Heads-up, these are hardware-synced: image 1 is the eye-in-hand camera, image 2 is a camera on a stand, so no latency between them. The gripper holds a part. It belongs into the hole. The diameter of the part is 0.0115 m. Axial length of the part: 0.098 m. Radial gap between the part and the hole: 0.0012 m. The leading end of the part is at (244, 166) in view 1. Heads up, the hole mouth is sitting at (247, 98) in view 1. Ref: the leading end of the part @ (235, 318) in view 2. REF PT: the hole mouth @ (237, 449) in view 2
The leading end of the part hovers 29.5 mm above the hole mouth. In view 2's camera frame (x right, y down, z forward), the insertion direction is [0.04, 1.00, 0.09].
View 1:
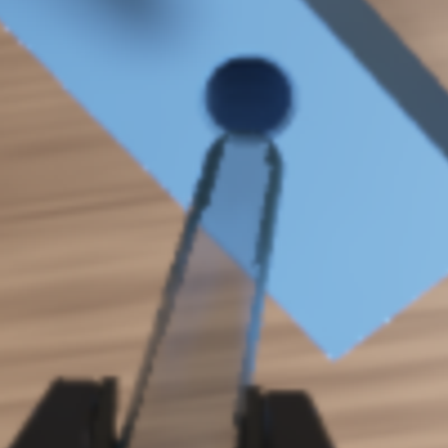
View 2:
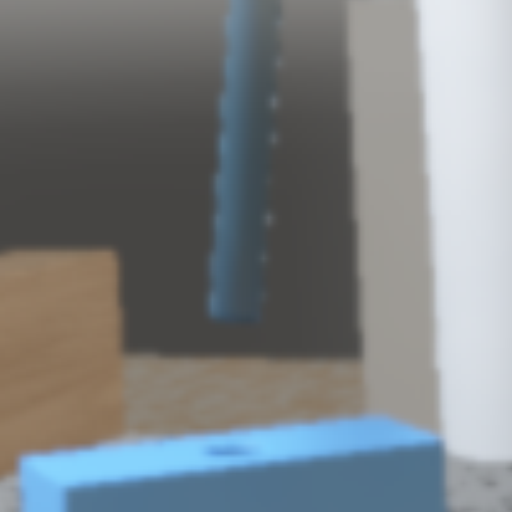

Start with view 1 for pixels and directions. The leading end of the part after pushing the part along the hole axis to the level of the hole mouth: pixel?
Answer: (244, 92)
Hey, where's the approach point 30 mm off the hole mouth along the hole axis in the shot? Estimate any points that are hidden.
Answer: (247, 174)
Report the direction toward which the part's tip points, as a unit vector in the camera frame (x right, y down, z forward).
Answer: [0.05, -0.27, 0.96]
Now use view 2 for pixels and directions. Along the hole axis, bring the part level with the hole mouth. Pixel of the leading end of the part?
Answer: (242, 448)
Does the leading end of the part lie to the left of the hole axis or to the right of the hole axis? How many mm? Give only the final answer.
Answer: 1.1 mm right
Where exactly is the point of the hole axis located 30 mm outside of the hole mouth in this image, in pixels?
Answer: (230, 316)
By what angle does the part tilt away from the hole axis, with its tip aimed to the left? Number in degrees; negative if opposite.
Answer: 7
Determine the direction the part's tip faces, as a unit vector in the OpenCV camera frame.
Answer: [-0.07, 1.00, 0.06]
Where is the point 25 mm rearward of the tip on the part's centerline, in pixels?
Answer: (242, 207)
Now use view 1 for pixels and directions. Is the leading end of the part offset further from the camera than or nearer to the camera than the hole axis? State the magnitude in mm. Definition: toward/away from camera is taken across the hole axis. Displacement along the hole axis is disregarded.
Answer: 1.0 mm nearer
